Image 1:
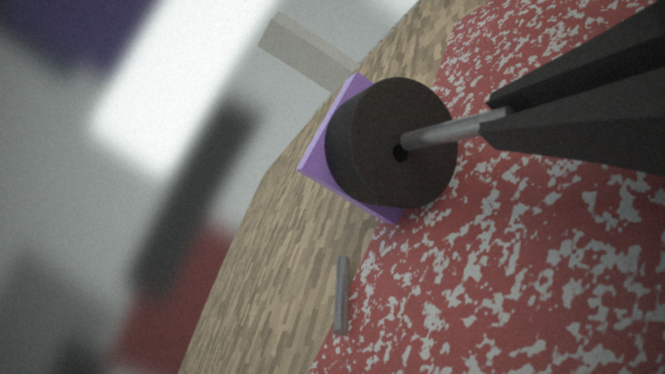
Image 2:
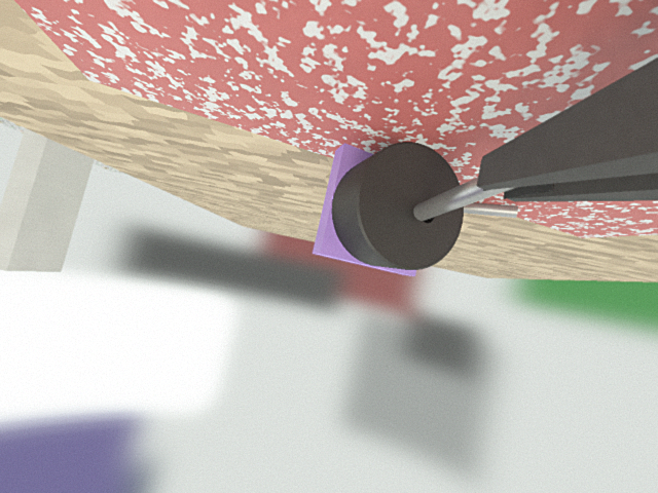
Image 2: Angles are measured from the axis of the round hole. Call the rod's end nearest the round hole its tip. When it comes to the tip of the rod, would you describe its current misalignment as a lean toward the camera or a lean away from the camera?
Away
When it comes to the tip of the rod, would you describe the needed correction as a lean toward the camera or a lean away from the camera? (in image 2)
Toward
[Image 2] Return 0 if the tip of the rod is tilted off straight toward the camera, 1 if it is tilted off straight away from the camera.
1
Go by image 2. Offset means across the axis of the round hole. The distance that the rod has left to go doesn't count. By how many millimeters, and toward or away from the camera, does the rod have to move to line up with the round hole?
6 mm away from the camera.
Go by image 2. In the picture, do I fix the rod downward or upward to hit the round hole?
Fix it downward in the picture.
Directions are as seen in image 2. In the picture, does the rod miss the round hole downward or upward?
It misses upward in the picture.
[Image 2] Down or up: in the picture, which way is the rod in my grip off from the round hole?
up
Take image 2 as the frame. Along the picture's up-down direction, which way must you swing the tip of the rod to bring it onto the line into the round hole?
Upward
